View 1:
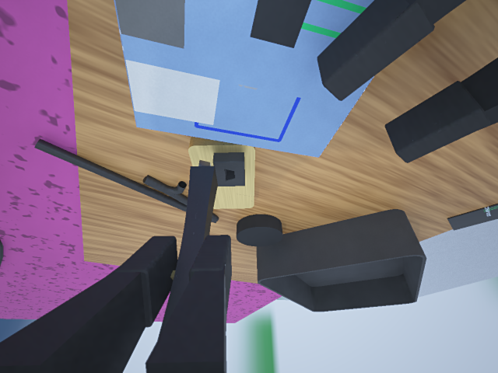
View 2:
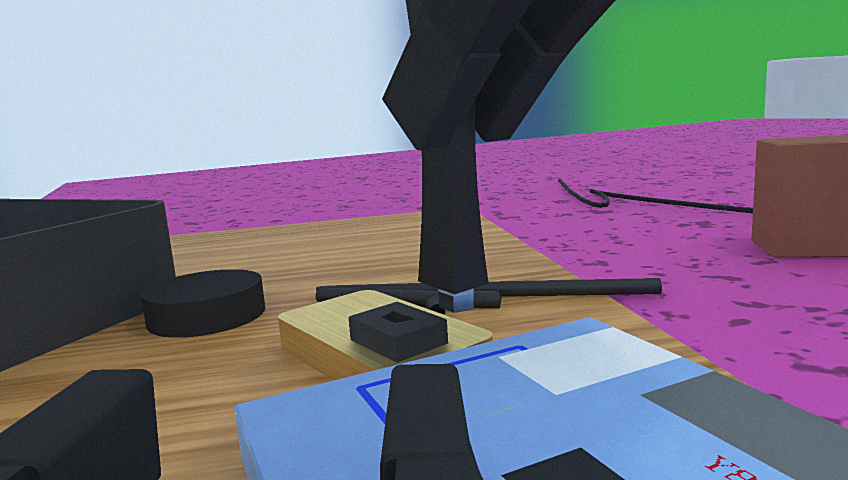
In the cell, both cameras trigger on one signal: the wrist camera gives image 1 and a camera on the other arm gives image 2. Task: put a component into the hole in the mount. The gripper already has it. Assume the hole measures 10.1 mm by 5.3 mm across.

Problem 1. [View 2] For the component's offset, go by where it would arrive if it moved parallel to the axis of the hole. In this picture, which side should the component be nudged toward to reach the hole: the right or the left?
It should be nudged toward the left.

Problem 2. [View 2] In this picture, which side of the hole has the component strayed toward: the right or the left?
It has strayed toward the right.

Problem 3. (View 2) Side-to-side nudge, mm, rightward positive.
-15.1 mm
